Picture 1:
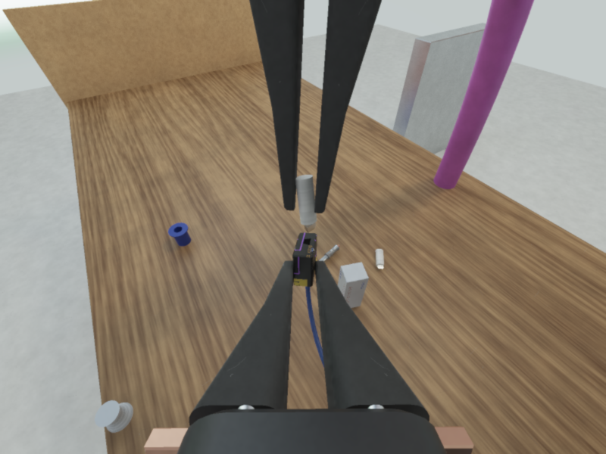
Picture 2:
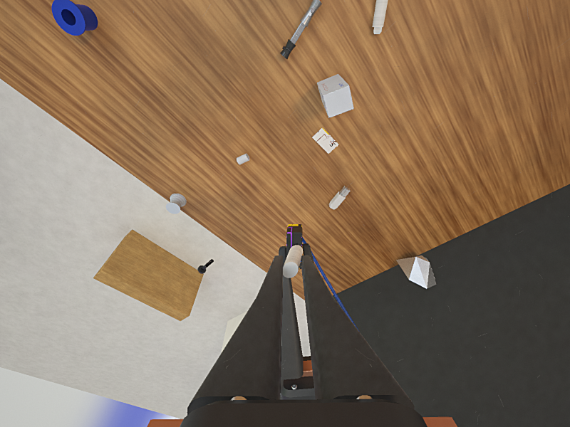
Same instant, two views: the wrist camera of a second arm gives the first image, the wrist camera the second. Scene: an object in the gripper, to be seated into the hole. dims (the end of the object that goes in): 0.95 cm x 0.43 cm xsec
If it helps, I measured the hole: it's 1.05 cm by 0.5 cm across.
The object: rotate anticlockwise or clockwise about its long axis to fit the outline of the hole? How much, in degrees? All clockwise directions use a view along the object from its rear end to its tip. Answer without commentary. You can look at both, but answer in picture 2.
Anticlockwise, 32°
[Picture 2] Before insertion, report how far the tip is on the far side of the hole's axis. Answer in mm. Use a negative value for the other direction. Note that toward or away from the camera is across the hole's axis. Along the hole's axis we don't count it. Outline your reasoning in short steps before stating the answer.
Picture 2: tip at x=296, y=248, hole at x=295, y=248
Picture 1: tip at x=309, y=230, hole at x=306, y=241
Let g be the gap along the axis, d the offset away from picture 2's camera, and s the offset to the right in picture 2
s ≈ 1.6 mm
In picture 2 it looks 0.0 mm out along the axis: 0.39 g + 0.92 d - 0.01 s = 0.0
In picture 1 it looks 7.9 mm out along the axis: 0.88 g - 0.47 d - 0.08 s = 7.9
Solving: g = 7.4 mm, d = -3.1 mm
Answer: -3.1
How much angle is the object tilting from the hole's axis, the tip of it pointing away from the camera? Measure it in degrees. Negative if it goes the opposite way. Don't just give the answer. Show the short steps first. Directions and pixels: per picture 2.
If it were straight, the object would be seen about 23° from end-on
It's seen about 23° from end-on
Its rear end leans 23 - 23 = 0°
Answer: 0
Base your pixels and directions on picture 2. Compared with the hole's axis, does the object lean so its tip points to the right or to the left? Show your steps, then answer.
Tip at x=296, y=248
30 mm back along its center line: x=291, y=264
If it were straight, that would be at x=296, y=264
The difference has a component of 4.3 px to the left
At about 1.38 px/mm, that's 4.3 / 1.38 = 3.1 mm
Its rear end leans asin(3.1 / 30) = 6° that way, so its tip points to the right
Answer: Right
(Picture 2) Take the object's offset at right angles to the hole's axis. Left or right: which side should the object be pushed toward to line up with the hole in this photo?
left
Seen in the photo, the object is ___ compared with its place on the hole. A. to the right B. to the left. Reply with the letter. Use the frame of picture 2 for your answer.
A
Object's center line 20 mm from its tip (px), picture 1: x=306, y=204
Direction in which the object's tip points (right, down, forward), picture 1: [0.11, 0.90, 0.42]
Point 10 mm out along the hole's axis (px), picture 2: x=294, y=253
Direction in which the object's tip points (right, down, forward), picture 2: [0.16, -0.26, 0.95]
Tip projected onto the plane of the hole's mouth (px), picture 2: x=297, y=245
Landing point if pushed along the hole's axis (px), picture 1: x=309, y=239
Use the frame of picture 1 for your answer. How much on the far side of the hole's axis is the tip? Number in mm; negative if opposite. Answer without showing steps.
+2.8
